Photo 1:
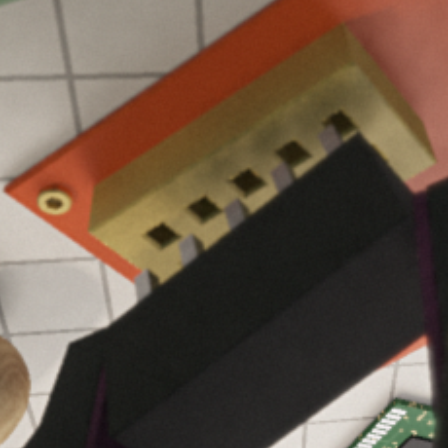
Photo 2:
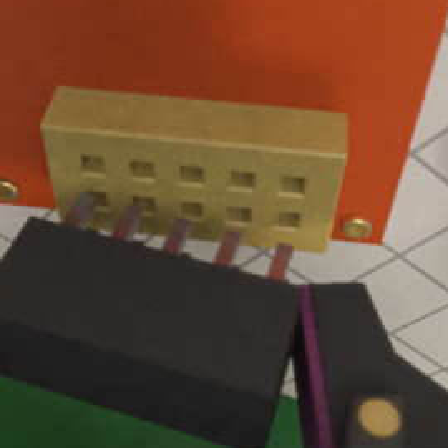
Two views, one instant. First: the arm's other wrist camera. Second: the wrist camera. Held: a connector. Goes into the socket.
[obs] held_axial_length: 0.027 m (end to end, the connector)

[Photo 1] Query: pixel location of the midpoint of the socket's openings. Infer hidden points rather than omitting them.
(263, 198)

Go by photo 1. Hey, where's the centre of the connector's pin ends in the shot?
(254, 223)

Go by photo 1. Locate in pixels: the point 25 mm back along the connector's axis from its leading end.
(297, 354)

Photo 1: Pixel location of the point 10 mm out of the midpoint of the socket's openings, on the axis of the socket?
(268, 247)

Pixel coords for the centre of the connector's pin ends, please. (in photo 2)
(184, 240)

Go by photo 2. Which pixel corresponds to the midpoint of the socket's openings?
(190, 194)

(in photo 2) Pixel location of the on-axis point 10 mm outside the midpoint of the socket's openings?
(180, 240)

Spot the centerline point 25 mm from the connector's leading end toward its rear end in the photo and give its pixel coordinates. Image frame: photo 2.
(123, 373)

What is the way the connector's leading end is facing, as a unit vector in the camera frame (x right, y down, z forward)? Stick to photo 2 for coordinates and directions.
[0.31, -0.69, 0.66]

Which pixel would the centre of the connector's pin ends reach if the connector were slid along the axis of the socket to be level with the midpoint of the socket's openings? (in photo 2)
(191, 206)

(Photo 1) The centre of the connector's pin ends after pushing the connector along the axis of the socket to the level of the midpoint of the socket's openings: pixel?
(251, 187)

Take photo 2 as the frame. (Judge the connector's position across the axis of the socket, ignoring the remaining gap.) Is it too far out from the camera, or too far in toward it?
Too far out from the camera, 3 mm.

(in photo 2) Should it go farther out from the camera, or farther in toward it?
Farther in toward the camera, 3 mm.

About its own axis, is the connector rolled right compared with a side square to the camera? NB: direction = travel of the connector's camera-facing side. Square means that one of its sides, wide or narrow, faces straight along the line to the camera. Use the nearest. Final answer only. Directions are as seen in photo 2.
No

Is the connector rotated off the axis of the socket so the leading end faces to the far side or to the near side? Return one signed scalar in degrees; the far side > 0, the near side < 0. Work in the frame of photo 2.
-1.9

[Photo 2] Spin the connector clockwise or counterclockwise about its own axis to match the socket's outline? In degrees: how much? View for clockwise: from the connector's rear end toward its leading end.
0.0 degrees

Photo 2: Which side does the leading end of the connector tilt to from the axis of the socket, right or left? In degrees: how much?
Right, 10.1 degrees

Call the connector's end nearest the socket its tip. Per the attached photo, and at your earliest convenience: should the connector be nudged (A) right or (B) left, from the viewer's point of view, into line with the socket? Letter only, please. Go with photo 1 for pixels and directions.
A

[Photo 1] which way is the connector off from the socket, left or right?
left
